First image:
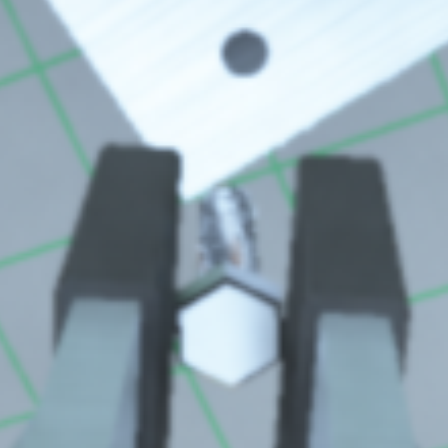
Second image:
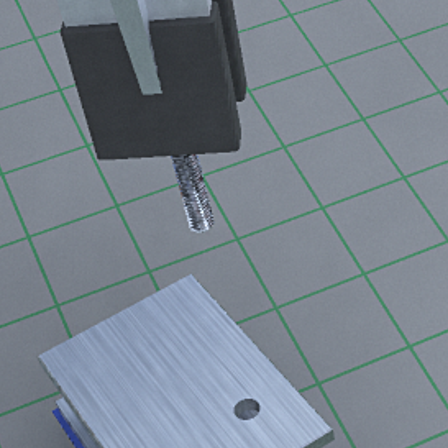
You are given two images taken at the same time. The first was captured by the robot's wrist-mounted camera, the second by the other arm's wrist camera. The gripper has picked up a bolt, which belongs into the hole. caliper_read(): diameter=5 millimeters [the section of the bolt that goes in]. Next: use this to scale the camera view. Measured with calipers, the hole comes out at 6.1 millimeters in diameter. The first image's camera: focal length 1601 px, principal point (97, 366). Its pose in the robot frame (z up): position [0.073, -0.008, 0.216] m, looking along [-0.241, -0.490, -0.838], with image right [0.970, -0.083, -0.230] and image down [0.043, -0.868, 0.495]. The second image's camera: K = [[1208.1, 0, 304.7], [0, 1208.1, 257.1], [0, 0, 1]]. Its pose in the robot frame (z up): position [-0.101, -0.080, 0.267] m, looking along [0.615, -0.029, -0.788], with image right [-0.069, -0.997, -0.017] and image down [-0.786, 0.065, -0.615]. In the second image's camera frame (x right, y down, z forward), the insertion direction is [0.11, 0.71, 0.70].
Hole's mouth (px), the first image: (244, 53)
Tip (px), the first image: (226, 209)
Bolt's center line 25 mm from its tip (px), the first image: (229, 314)
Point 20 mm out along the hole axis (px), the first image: (241, 98)
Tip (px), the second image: (201, 224)
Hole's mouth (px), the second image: (246, 409)
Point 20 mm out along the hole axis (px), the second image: (233, 351)
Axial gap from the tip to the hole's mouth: 58.0 mm
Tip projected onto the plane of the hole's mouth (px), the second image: (244, 411)
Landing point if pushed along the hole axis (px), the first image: (239, 49)
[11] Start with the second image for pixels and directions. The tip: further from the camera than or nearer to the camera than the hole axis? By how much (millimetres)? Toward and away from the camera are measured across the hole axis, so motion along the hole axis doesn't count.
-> Nearer, 0.6 mm
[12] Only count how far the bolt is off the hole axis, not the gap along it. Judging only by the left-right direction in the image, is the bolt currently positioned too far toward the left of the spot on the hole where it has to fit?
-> Yes
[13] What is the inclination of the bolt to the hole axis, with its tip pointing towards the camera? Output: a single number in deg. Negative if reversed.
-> 2
